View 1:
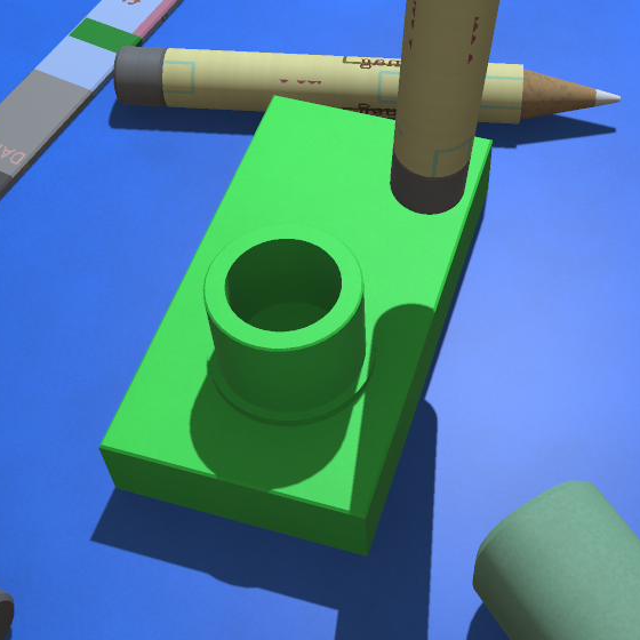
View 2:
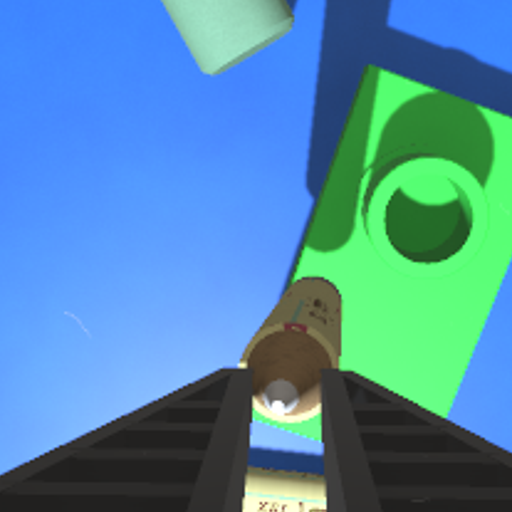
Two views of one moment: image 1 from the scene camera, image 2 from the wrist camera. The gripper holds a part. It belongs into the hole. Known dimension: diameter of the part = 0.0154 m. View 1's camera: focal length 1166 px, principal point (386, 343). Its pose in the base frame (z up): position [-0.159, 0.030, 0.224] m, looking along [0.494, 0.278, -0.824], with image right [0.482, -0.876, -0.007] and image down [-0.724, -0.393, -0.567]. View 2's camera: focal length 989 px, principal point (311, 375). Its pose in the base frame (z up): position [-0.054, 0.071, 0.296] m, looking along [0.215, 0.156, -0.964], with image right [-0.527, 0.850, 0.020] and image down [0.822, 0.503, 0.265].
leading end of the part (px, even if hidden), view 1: (427, 186)
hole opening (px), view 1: (283, 283)
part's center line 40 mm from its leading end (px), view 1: (446, 48)
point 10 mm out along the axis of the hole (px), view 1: (279, 251)
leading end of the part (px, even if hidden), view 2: (312, 304)
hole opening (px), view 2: (428, 219)
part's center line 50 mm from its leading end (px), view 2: (304, 328)
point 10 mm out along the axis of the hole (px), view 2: (434, 224)
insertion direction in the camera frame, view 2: [-0.02, -0.26, 0.96]
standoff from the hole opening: 2.3 mm
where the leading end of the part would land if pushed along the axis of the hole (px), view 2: (312, 303)
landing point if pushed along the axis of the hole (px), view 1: (426, 194)
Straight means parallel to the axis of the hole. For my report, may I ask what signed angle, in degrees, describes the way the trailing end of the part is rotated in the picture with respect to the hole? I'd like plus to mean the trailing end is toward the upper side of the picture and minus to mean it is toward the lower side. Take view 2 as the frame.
+5.7°
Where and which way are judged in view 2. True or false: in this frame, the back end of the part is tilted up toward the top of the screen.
True
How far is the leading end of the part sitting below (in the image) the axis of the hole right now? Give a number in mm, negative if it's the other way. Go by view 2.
21.6
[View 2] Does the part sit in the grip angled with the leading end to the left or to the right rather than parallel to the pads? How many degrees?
right, 3.3°
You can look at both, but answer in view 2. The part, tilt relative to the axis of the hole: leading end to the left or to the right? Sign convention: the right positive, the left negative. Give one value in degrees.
3.1
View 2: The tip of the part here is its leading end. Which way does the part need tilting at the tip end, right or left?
Left
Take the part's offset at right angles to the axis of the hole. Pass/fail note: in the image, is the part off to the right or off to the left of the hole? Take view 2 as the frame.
Off to the left
